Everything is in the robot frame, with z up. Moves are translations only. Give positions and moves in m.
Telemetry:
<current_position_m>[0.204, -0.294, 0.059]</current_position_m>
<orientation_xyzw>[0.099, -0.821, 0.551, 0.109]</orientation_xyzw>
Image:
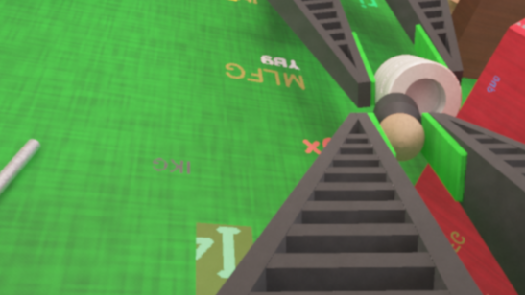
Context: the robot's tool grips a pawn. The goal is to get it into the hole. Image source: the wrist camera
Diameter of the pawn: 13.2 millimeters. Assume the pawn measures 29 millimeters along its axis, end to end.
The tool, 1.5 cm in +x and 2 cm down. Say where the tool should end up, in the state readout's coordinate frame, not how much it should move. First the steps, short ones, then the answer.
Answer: Now at [0.204, -0.294, 0.059]
Move by [0.015, 0.000, -0.020]
x: 0.204 + 0.015 = 0.219
y: -0.294 + 0.000 = -0.294
z: 0.059 - 0.020 = 0.039
Final answer: [0.219, -0.294, 0.039]
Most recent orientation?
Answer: [0.099, -0.821, 0.551, 0.109]
